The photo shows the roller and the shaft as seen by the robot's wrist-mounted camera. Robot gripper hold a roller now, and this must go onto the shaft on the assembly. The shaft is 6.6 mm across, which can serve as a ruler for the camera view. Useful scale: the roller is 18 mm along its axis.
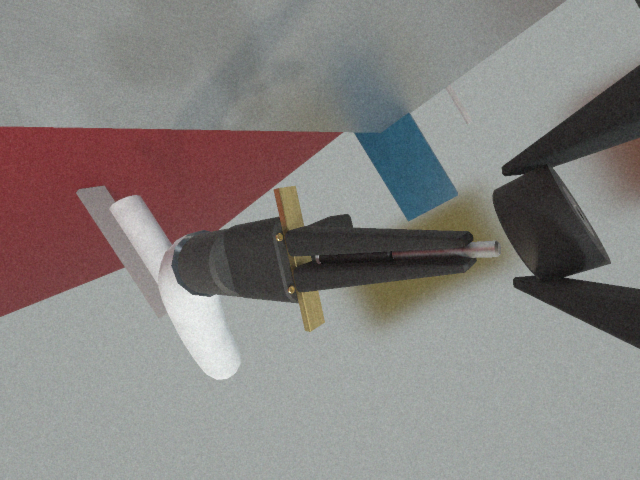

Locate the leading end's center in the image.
(519, 234)

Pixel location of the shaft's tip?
(499, 248)

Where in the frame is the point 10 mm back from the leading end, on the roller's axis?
(549, 222)

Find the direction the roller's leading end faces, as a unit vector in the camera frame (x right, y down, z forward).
[-0.63, 0.42, 0.65]

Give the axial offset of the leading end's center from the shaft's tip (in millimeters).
7.8 mm

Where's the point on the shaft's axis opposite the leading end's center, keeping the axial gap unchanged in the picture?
(522, 247)

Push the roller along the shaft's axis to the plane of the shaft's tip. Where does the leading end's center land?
(496, 236)

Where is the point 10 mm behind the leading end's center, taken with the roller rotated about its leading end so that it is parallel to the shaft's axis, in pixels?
(553, 231)

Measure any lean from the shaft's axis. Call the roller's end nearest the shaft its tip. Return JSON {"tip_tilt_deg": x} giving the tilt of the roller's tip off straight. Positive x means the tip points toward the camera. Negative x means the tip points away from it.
{"tip_tilt_deg": -2}

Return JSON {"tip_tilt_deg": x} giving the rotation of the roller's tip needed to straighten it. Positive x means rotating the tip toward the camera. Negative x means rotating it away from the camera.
{"tip_tilt_deg": 2}

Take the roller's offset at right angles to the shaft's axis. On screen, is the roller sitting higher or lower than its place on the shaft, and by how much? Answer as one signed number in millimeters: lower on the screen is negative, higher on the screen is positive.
+5.0 mm

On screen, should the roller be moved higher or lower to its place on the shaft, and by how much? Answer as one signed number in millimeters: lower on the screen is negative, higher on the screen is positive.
-5.0 mm

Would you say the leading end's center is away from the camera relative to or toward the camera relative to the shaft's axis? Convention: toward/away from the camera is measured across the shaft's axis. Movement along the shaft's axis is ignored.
Toward

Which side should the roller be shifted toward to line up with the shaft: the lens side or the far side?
the far side

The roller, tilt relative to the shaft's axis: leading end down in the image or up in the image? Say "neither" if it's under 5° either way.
Down
